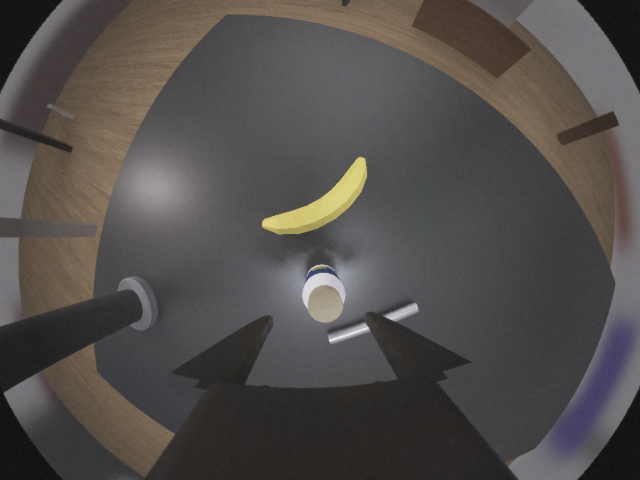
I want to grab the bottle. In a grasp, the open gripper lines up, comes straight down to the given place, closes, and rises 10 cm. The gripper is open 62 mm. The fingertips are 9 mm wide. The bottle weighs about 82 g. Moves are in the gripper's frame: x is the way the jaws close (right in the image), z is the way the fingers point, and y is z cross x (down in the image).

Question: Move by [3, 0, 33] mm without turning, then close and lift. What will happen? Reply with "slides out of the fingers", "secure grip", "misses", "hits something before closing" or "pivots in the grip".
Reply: secure grip

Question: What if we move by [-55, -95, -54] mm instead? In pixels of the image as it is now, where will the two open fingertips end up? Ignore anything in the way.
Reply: [145, 166] and [255, 145]

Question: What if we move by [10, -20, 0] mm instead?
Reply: [285, 292] and [378, 288]

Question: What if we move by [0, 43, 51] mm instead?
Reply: [287, 342] and [352, 339]

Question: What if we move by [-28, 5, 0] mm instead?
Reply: [235, 325] and [323, 326]
